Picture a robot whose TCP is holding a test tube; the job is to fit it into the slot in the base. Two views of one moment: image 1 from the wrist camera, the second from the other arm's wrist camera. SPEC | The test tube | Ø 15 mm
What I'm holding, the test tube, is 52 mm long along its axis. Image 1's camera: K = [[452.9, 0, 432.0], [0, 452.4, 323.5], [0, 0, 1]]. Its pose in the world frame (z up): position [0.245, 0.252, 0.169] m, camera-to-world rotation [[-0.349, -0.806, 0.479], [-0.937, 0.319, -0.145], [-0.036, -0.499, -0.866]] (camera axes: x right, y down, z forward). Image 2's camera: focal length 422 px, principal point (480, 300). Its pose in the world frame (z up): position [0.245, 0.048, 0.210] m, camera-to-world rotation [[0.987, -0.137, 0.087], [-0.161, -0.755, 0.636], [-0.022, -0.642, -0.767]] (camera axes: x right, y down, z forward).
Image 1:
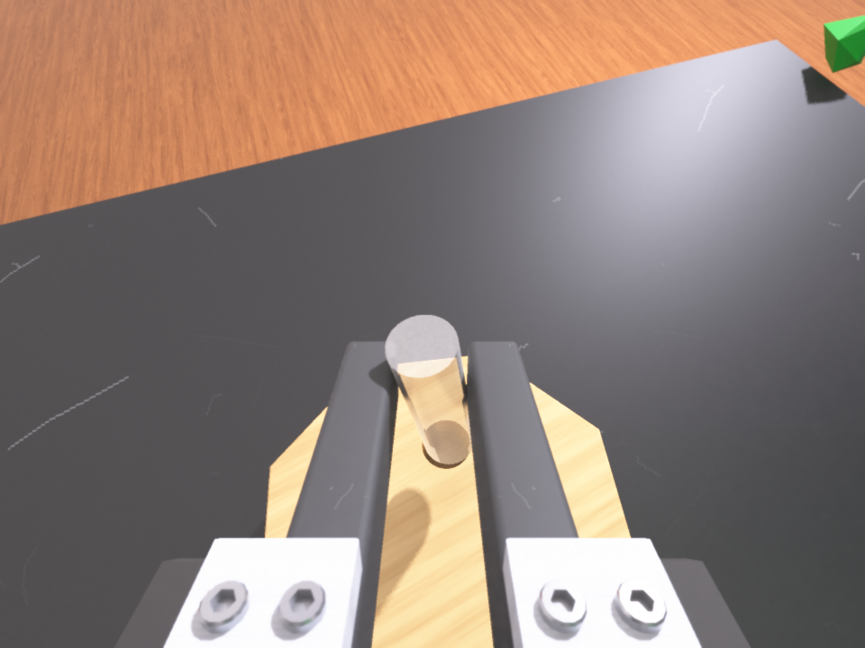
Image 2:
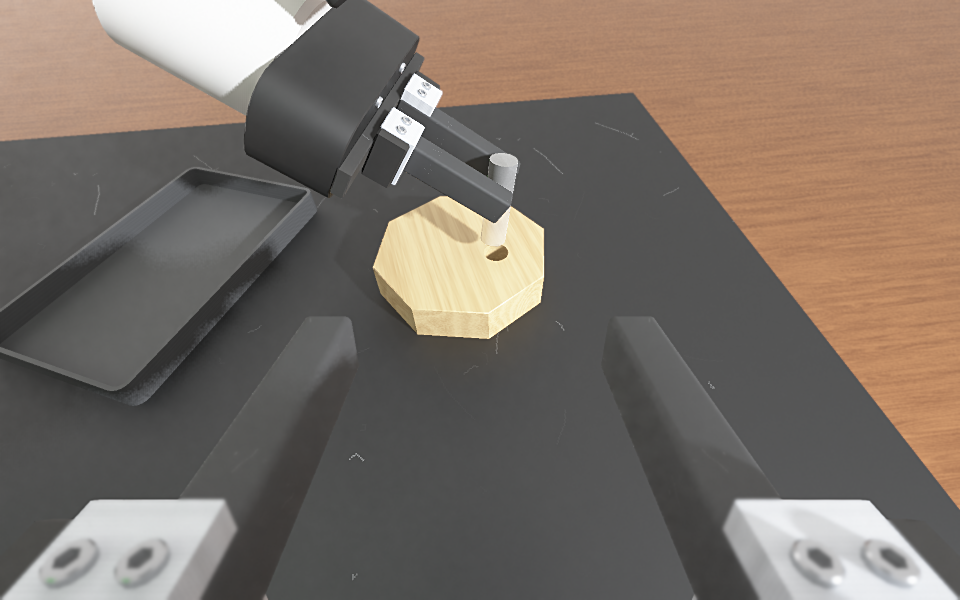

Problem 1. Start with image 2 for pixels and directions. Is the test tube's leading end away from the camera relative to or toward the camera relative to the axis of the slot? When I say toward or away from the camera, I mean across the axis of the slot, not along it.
Toward

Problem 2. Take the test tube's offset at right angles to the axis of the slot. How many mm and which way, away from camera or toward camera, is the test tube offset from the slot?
1 mm toward the camera.

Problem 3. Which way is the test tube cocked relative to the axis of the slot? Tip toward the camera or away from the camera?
Toward

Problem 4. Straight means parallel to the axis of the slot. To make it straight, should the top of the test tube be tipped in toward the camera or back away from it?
It should be tipped 5.0 degrees in toward the camera.
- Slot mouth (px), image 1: (446, 443)
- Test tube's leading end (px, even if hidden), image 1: (449, 439)
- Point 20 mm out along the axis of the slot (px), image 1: (445, 424)
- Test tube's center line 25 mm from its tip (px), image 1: (438, 403)
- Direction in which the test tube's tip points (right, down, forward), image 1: [0.14, 0.57, 0.81]
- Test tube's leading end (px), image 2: (492, 239)
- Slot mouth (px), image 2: (496, 252)
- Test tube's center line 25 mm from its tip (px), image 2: (497, 204)
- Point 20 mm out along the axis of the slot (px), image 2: (496, 227)
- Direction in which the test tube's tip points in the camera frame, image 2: [-0.09, 0.70, 0.71]
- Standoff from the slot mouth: 11 mm
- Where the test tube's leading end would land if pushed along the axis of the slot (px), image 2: (492, 253)
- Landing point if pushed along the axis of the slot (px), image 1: (449, 449)
